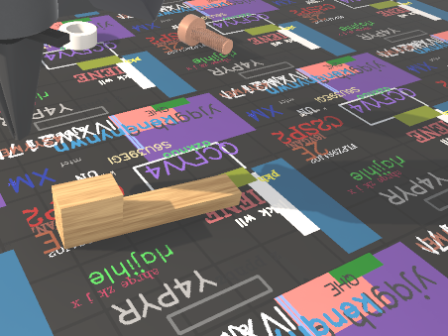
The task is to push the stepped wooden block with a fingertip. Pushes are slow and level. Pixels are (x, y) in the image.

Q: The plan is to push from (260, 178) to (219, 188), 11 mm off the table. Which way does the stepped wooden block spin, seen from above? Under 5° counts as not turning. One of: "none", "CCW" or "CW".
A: none
